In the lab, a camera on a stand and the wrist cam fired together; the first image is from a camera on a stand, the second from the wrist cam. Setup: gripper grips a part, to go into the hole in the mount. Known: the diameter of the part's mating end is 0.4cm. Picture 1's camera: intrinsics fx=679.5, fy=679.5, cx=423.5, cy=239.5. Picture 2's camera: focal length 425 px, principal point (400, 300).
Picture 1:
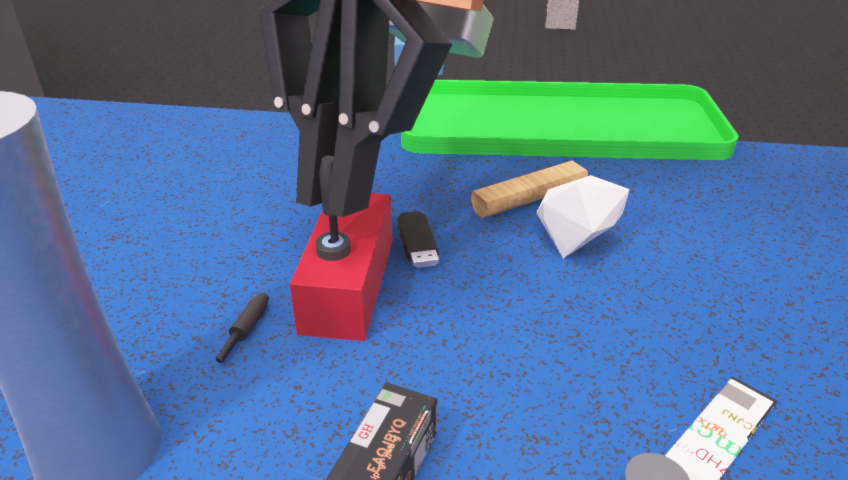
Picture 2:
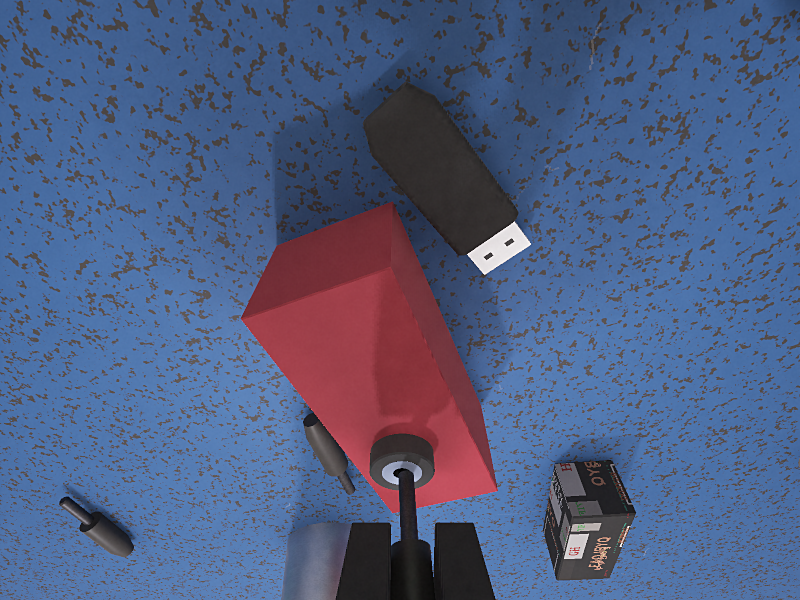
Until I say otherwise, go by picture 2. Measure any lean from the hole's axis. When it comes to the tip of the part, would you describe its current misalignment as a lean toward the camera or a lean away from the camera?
Toward
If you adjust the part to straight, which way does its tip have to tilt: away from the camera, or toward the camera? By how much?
Away from the camera, 2.1 degrees
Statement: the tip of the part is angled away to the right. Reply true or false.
false
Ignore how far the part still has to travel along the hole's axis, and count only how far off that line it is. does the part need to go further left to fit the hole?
yes
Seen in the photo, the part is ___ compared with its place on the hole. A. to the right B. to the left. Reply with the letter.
A
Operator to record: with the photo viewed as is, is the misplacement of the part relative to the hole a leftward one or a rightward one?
Rightward
